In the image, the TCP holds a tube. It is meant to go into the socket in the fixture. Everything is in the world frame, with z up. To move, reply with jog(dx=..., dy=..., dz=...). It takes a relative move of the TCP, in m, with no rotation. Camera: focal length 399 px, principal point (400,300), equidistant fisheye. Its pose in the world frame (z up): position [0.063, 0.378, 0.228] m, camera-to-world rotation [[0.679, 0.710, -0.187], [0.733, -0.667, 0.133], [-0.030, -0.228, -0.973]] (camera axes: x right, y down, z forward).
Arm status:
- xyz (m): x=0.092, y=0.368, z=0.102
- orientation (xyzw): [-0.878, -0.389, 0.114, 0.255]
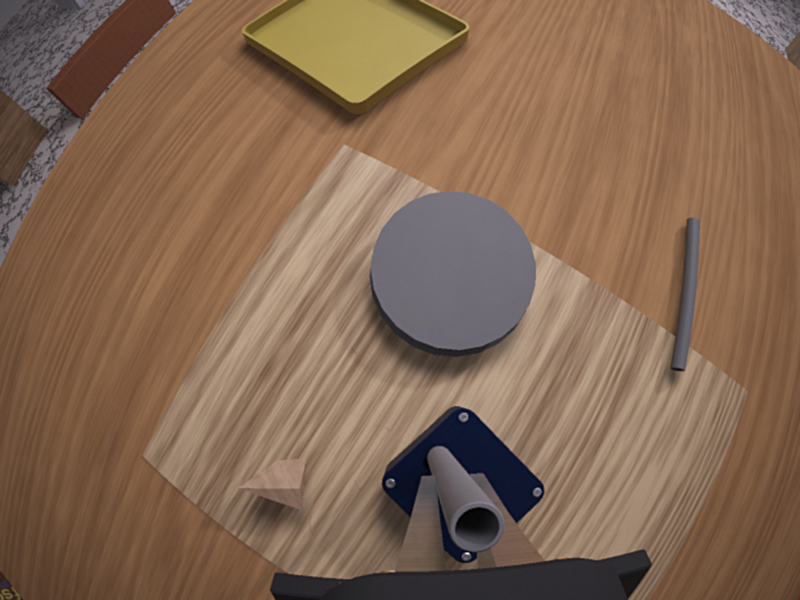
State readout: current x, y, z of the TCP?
x=0.092, y=0.368, z=0.102
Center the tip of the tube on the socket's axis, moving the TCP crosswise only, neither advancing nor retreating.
jog(dx=0.002, dy=-0.004, dz=0.000)
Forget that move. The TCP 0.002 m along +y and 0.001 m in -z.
jog(dx=0.000, dy=0.002, dz=-0.001)
